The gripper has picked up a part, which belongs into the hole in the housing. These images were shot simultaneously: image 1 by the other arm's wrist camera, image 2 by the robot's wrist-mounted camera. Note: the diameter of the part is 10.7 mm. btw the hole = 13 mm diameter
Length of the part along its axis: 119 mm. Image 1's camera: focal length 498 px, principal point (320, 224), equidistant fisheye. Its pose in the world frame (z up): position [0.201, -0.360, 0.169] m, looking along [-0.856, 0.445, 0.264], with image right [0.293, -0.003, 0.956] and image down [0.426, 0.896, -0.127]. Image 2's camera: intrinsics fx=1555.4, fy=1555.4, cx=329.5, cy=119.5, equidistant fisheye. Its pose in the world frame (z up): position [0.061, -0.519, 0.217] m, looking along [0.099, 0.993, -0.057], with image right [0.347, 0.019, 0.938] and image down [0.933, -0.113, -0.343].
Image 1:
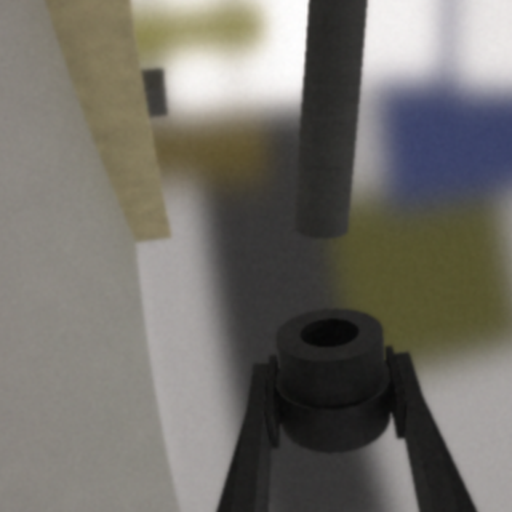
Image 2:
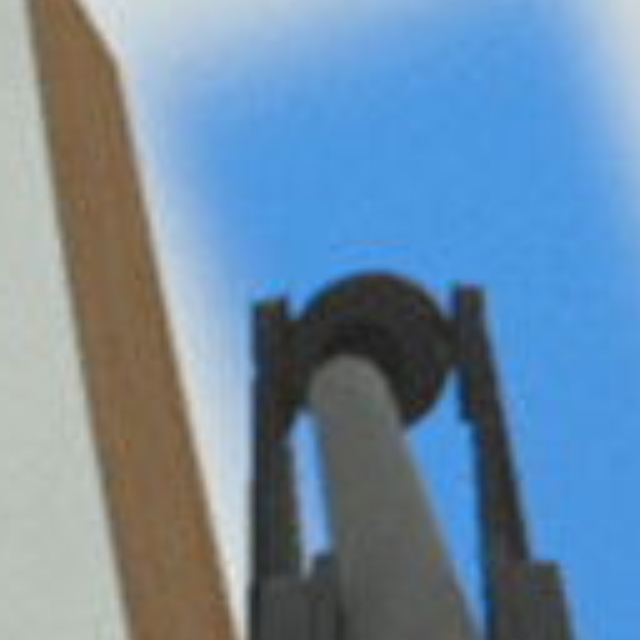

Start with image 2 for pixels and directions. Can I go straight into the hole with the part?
No. Swing the part's back end 8.4° left and 5.2° toward the top of the picture, pivoting on its leading end. Shift the part 1.9 mm toward the top of the picture. Then guide it straight in.
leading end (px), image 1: (321, 227)
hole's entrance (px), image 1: (329, 332)
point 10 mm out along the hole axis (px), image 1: (326, 291)
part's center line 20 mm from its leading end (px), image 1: (328, 128)
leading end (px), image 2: (348, 395)
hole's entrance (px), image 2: (363, 363)
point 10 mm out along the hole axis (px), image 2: (357, 370)
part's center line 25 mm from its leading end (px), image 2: (358, 440)
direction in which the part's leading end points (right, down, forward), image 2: [-0.04, -0.04, 1.00]
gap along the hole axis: 24.6 mm
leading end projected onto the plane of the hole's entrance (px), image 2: (363, 376)
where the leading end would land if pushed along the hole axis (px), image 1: (329, 336)
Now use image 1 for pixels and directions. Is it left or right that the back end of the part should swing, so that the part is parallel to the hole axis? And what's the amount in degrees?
8.0° left
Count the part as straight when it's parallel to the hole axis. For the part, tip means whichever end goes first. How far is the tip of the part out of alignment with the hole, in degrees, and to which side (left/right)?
8.0 degrees, left
